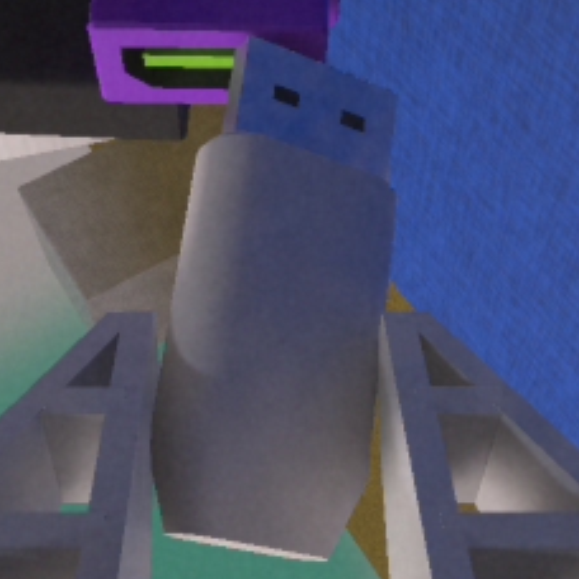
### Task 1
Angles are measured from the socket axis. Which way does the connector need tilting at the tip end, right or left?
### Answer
Left
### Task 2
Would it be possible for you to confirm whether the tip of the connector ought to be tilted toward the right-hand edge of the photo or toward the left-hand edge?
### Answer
It ought to be tilted toward the left-hand edge.
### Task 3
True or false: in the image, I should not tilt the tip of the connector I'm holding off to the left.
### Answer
False
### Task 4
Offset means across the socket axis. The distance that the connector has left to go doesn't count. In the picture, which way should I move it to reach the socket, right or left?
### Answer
left
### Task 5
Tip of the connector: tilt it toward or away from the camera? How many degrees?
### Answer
Away, 9°
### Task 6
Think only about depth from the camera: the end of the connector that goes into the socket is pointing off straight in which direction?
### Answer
Toward the camera
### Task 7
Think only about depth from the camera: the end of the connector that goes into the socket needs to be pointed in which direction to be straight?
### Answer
Away from the camera
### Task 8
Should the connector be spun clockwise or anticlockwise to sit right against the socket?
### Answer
anticlockwise
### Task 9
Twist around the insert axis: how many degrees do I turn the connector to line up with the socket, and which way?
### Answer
27°, counterclockwise
